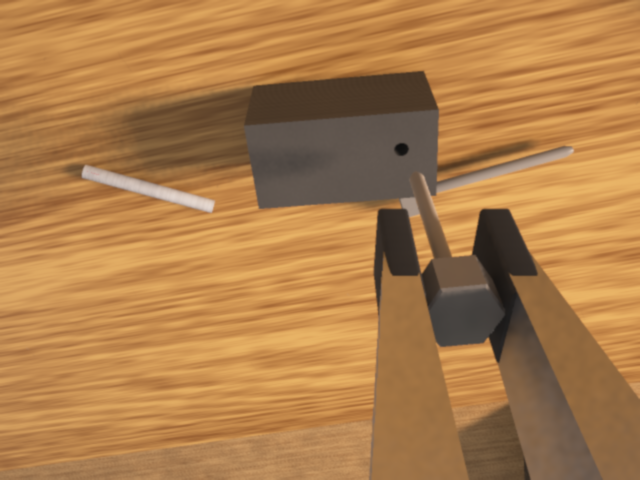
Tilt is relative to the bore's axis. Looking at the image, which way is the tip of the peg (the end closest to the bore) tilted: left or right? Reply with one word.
left
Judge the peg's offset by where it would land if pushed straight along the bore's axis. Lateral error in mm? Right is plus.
2 mm
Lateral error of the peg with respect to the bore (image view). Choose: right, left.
Right
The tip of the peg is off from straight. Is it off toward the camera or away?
away
